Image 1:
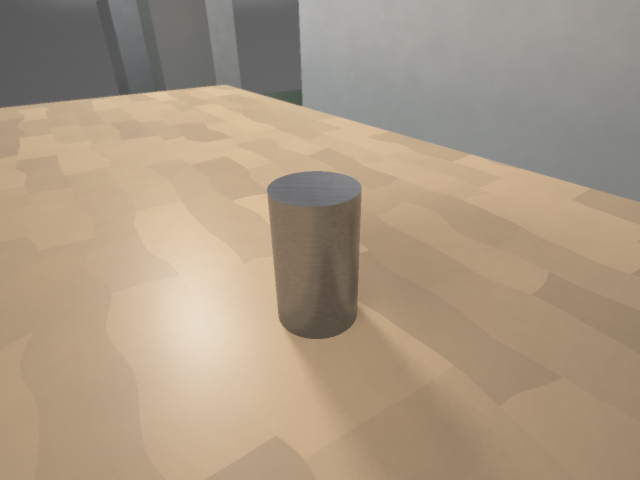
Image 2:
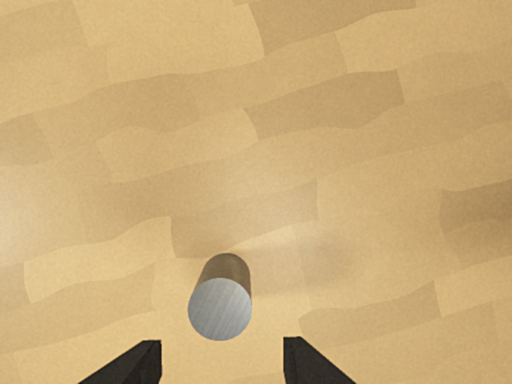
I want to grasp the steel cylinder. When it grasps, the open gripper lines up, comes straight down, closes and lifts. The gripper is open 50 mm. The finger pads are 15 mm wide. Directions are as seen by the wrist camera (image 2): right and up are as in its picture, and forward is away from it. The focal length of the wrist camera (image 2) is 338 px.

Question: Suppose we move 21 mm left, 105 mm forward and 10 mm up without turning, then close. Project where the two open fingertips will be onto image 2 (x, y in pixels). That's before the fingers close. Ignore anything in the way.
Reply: (173, 272) and (242, 271)

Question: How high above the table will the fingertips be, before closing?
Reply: 37 mm

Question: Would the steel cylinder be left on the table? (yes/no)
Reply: yes

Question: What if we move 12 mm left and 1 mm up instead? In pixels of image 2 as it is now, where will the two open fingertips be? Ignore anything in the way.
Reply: (133, 355) and (254, 352)

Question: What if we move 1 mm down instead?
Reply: (162, 360) and (282, 357)

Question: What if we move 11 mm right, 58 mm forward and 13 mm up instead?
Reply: (207, 286) and (292, 284)

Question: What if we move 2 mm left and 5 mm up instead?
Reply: (158, 344) and (278, 341)
